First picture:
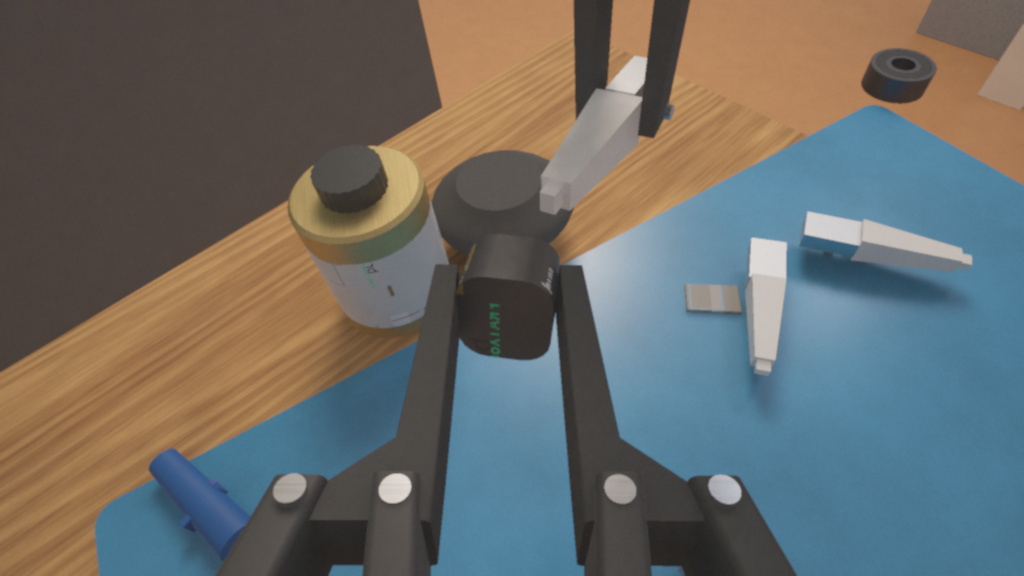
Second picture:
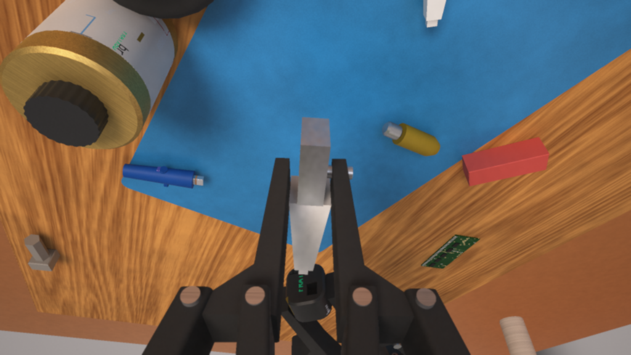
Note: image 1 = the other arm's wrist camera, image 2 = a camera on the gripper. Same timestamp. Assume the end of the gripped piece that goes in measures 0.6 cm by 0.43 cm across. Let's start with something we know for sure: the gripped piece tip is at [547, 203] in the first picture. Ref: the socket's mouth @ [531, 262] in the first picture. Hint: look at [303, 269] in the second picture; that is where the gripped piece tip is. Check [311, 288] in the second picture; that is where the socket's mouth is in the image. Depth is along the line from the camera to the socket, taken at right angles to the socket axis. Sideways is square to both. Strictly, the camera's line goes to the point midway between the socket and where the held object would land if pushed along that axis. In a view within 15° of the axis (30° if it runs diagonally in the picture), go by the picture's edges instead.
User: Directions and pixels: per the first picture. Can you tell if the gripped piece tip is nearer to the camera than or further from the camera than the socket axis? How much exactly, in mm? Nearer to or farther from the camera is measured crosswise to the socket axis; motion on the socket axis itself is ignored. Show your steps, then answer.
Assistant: The first picture: leading end at [547, 203], socket at [531, 262]
The second picture: leading end at [303, 269], socket at [311, 288]
Let g be the gap along the axis, d the offset away from the first picture's camera, and s the offset to the right in the first picture
s ≈ 0.8 mm
In the first picture it looks 15.4 mm out along the axis: 0.64 g - 0.77 d = 15.4
In the second picture it looks 9.5 mm out along the axis: 0.62 g + 0.77 d - 0.16 s = 9.5
Solving: g = 19.9 mm, d = -3.5 mm
Answer: 3.5 mm nearer
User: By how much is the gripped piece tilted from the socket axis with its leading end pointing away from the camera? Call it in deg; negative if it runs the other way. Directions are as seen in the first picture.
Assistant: 6
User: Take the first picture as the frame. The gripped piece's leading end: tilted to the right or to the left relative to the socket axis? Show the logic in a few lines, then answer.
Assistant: Leading end at [547, 203]
50 mm back along its center line: [617, 116]
If it were straight, that would be at [564, 118]
The difference has a component of 50.4 px to the right
At about 3.18 px/mm, that's 50.4 / 3.18 = 15.8 mm
Its back end leans asin(15.8 / 50) = 18° that way, so its leading end points to the left
Answer: Left
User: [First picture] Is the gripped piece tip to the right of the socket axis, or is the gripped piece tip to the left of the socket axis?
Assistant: Right
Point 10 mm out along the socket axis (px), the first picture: [536, 236]
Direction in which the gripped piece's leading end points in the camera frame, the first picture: [-0.47, 0.63, -0.62]
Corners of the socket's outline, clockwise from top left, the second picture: [306, 283], [316, 281], [316, 293], [306, 295]
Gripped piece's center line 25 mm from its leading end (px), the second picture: [306, 233]
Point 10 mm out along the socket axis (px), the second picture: [306, 276]
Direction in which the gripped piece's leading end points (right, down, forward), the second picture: [-0.08, 0.76, 0.64]
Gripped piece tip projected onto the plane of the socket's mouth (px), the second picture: [314, 293]
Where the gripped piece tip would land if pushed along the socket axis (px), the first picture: [537, 251]
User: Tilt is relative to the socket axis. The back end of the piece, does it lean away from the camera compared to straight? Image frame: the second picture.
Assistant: No
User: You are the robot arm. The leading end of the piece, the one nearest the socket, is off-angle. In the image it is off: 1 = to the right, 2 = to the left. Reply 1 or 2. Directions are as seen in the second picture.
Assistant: 2
